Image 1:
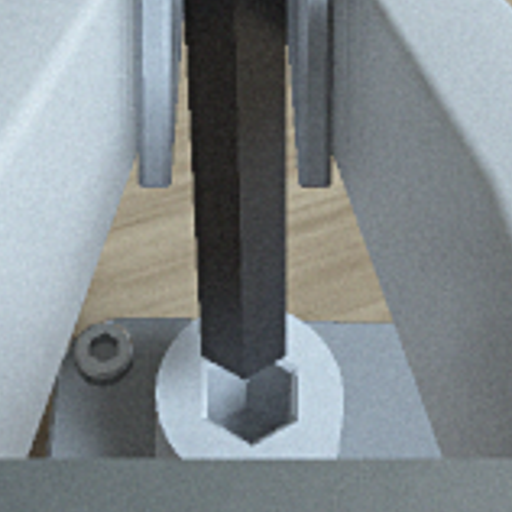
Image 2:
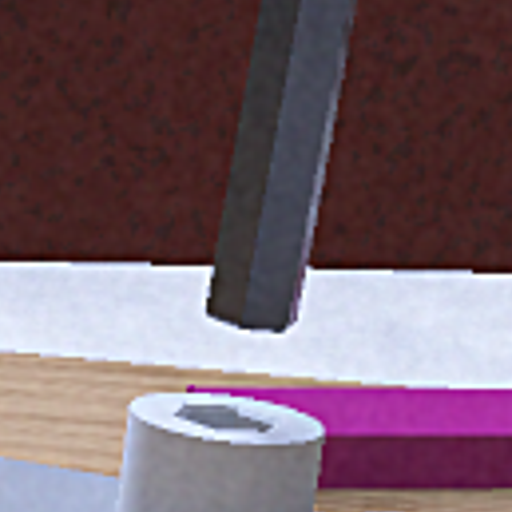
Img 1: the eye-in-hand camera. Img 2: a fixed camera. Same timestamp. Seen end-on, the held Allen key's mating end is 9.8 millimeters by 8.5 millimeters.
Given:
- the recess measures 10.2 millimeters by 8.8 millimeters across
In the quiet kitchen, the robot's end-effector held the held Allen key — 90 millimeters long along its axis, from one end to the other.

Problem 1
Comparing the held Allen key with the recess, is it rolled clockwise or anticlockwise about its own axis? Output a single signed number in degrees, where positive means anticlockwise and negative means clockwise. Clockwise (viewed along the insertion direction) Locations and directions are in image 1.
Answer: 0
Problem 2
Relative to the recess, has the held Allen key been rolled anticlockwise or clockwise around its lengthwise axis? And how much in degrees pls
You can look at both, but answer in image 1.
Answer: 0°
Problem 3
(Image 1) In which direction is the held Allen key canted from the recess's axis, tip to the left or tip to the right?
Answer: Right
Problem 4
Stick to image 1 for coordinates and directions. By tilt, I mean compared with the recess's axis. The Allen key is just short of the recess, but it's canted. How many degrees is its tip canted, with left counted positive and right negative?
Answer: -3°
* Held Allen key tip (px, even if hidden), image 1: [243, 336]
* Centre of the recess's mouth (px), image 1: [250, 391]
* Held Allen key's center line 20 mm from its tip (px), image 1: [240, 210]
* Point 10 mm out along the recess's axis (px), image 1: [254, 335]
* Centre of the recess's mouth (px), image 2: [226, 417]
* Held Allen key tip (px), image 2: [249, 321]
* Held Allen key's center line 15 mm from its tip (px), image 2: [276, 177]
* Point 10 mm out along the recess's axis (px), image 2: [239, 322]
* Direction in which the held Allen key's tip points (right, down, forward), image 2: [-0.14, 0.96, 0.26]
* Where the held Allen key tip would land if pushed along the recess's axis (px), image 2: [237, 419]
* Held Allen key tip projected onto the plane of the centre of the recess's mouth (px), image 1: [240, 393]
